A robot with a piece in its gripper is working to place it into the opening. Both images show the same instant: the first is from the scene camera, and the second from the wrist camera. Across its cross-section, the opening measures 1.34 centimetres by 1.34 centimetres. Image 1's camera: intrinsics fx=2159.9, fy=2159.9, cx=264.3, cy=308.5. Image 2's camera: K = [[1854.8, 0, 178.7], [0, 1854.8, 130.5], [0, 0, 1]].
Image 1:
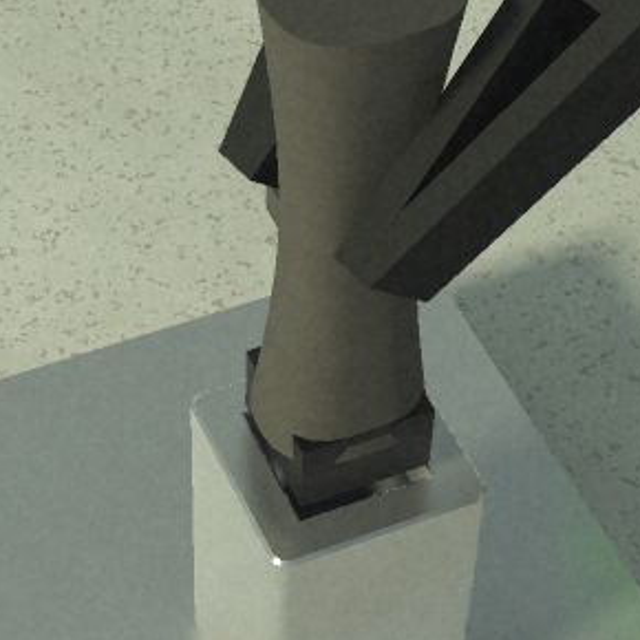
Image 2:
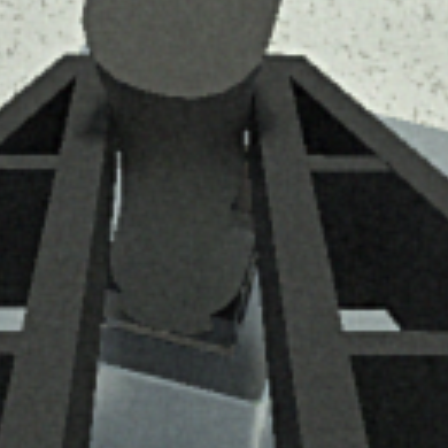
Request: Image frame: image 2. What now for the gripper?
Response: It's lined up and straight, so push it straight in.
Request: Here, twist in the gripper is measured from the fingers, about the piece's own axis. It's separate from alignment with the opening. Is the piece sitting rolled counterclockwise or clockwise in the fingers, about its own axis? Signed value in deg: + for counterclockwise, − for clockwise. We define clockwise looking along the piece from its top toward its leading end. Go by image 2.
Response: -15
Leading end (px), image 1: (336, 437)
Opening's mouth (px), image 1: (336, 444)
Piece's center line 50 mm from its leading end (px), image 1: (359, 35)
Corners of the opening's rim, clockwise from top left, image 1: (244, 414), (370, 373), (431, 474), (300, 518)
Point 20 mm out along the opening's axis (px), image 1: (345, 302)
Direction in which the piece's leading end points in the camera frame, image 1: [-0.01, 0.67, 0.75]
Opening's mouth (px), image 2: (182, 275)
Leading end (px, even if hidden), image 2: (183, 272)
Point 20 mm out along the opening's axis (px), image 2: (182, 196)
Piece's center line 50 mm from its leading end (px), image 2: (184, 29)
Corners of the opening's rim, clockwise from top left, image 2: (134, 198), (265, 231), (231, 356), (97, 321)
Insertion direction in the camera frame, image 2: [0.00, 0.42, 0.91]
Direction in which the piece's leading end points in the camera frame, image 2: [0.00, 0.43, 0.90]
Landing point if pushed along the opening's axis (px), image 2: (183, 275)
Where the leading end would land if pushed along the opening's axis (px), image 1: (335, 443)
